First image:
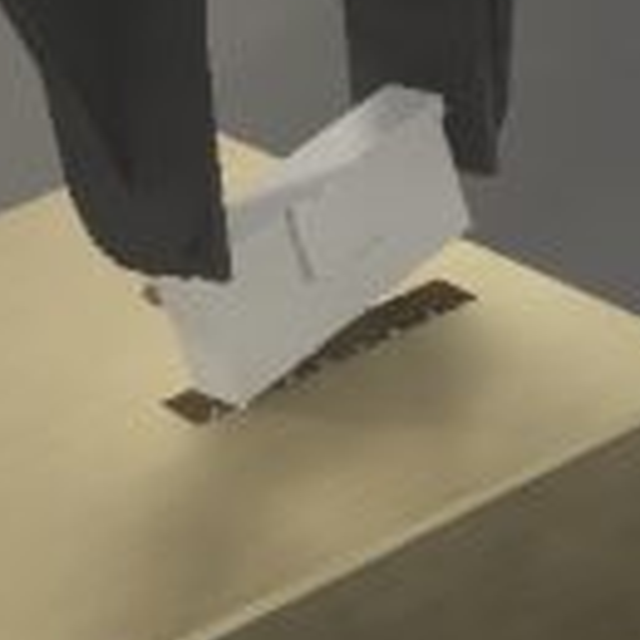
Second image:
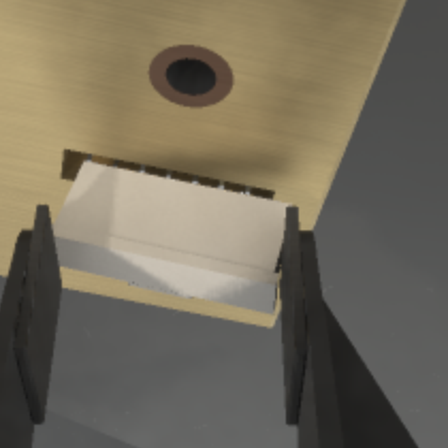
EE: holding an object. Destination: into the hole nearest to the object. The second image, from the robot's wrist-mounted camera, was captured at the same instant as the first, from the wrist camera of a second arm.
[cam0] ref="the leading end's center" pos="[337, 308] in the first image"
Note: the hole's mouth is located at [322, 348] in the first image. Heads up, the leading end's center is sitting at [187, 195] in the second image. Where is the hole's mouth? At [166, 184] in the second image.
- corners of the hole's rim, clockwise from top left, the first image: [158, 403], [437, 277], [480, 297], [197, 427]
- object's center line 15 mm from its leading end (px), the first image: [293, 178]
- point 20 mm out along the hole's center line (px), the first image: [286, 159]
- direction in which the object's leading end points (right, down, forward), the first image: [0.25, 0.75, 0.61]
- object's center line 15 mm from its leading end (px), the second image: [158, 273]
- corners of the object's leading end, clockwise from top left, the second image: [84, 159], [293, 202], [290, 231], [88, 188]
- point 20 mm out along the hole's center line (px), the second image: [146, 292]
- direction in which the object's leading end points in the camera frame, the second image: [0.25, -0.68, 0.68]
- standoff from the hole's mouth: 3 mm
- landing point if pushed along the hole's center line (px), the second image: [189, 182]
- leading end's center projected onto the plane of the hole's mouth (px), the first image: [341, 331]
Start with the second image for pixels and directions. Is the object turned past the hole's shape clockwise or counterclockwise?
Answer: counterclockwise
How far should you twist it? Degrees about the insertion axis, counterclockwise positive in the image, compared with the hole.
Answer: -10
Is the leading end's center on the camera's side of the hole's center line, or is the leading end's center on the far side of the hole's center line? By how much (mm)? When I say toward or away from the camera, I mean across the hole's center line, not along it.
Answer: camera's side, 1 mm
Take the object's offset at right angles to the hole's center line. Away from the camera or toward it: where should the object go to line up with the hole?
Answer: Away from it
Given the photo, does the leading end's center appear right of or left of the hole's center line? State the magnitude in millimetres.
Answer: right, 3 mm
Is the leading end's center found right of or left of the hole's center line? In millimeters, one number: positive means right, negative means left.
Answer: 3
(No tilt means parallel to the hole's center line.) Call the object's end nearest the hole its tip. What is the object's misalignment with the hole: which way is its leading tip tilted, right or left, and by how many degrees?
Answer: Right, 9 degrees
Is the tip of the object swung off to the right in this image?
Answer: Yes.
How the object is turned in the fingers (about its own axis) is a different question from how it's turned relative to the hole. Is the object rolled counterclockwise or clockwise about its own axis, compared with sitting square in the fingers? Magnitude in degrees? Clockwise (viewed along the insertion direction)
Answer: 0 degrees
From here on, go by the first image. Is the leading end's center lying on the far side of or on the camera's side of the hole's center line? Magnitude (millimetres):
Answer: far side, 3 mm
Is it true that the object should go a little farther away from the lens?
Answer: No
